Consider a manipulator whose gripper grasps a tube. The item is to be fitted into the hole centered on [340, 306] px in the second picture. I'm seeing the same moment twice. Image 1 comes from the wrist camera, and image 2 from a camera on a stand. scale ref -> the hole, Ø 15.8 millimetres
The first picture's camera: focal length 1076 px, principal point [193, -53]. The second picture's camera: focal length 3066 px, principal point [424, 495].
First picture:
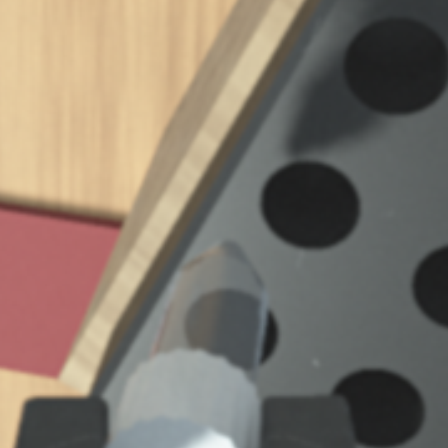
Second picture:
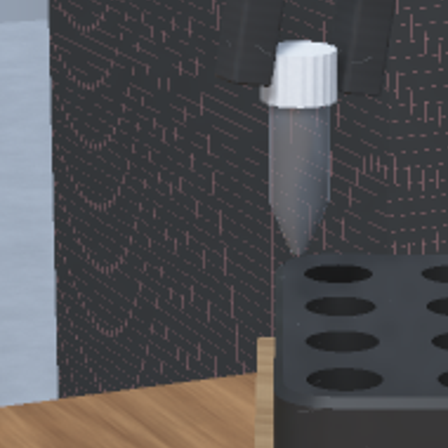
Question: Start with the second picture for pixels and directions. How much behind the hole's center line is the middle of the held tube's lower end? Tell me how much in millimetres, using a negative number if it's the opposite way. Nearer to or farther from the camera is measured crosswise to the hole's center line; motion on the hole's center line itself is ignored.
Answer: -5
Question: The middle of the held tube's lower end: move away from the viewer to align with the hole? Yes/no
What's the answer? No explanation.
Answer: yes
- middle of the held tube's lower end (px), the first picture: [230, 250]
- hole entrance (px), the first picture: [309, 205]
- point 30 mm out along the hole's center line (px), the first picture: [296, 323]
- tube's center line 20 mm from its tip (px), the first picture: [210, 335]
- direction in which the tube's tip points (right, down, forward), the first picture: [0.16, -0.28, 0.95]
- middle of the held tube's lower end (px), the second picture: [298, 252]
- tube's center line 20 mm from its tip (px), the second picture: [298, 162]
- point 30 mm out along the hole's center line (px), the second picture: [341, 174]
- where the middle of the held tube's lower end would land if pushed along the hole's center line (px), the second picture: [298, 312]
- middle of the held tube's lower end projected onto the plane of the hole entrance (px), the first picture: [241, 202]
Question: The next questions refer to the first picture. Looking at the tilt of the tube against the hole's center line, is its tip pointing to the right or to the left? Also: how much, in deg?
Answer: 0°
